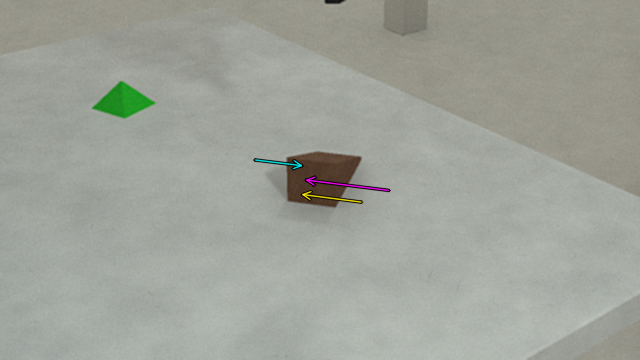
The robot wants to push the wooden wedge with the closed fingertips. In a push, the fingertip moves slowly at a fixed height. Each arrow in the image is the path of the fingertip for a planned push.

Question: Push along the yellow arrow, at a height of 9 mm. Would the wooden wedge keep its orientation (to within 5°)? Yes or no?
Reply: No
